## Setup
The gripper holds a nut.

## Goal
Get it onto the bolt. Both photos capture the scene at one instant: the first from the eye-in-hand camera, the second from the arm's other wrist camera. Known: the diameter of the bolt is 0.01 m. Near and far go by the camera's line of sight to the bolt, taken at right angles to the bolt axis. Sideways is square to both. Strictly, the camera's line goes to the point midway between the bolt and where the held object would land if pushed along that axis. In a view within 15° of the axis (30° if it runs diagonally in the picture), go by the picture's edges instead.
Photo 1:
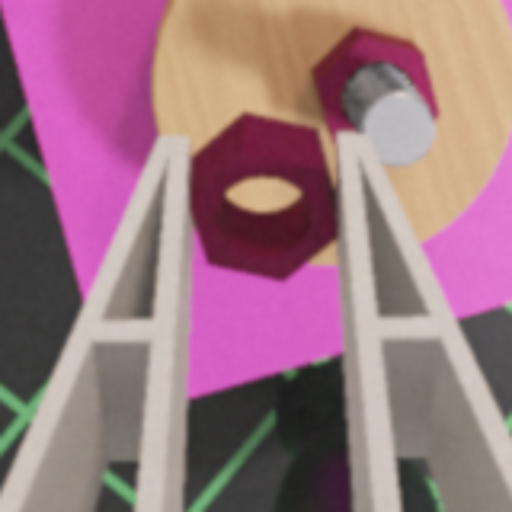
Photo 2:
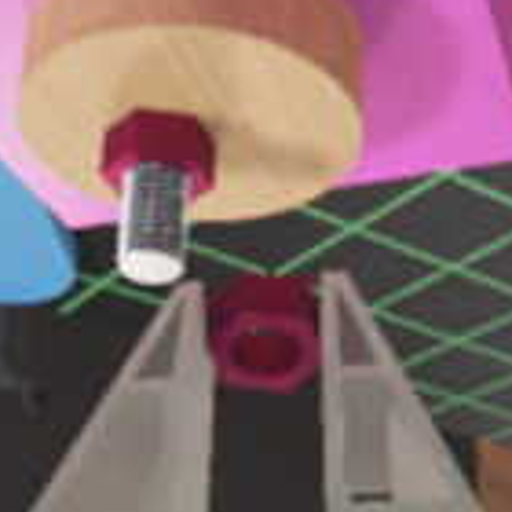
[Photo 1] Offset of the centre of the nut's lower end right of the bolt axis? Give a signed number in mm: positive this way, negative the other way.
-17.7
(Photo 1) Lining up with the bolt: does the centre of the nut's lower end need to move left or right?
Right
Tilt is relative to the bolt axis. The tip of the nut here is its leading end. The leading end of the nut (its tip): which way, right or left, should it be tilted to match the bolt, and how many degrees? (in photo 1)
Left, 9°
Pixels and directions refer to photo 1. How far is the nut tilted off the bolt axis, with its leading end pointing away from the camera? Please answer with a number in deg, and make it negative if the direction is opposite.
-15
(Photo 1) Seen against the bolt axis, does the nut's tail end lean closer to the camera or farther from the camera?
Farther
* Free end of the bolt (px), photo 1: (398, 130)
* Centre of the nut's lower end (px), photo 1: (263, 173)
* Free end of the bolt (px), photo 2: (151, 268)
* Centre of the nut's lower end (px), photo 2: (266, 309)
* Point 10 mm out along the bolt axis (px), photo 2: (146, 327)
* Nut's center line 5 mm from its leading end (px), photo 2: (266, 334)
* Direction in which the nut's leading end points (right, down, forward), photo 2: [-0.02, -0.75, 0.66]
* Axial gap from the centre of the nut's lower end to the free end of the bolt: 8.3 mm
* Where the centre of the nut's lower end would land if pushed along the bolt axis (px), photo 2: (267, 259)
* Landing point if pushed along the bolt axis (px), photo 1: (259, 151)
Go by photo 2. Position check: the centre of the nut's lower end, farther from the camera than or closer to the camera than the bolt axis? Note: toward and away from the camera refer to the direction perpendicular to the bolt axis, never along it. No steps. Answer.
Closer
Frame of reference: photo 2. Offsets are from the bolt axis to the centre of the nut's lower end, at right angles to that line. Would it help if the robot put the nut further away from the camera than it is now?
Yes
